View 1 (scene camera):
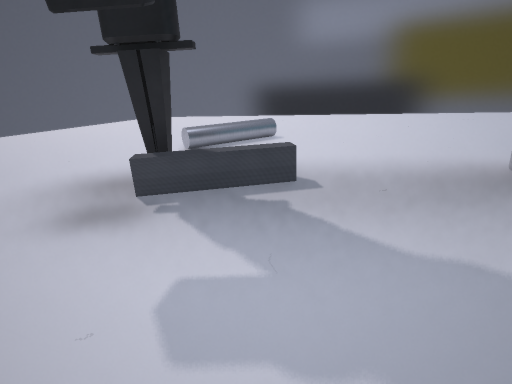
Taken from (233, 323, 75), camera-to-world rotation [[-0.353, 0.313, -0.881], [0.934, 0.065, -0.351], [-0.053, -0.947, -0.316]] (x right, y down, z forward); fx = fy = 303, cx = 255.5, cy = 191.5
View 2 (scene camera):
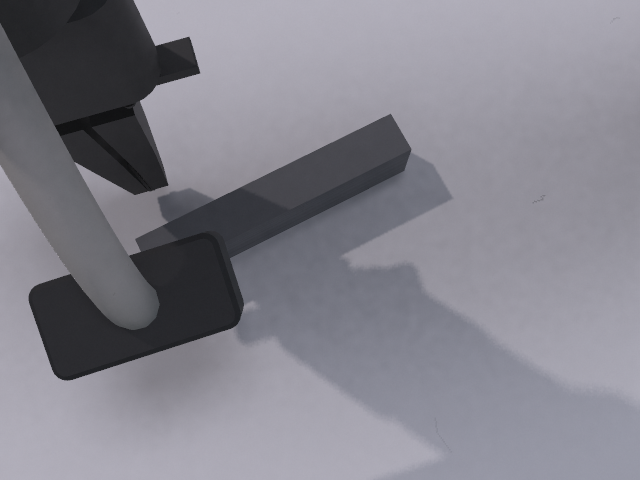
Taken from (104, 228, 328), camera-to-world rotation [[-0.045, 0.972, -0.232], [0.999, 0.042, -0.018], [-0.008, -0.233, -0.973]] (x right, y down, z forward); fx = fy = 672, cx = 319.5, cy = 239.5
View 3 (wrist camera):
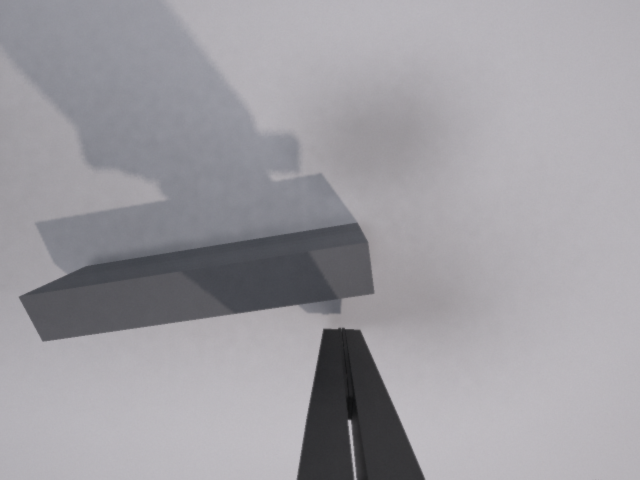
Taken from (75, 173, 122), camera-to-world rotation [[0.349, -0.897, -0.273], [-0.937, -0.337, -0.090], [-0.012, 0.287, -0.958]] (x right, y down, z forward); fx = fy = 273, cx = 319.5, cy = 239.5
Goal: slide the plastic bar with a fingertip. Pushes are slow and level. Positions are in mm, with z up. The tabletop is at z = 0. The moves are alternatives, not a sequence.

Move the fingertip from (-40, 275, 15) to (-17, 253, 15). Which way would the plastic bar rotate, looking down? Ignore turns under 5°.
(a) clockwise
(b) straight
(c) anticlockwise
b

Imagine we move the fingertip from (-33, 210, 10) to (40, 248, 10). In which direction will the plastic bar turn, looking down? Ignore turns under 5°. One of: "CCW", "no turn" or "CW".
CW

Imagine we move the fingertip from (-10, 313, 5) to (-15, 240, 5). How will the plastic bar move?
It slides, and turns counterclockwise by about 10° (seen from above).
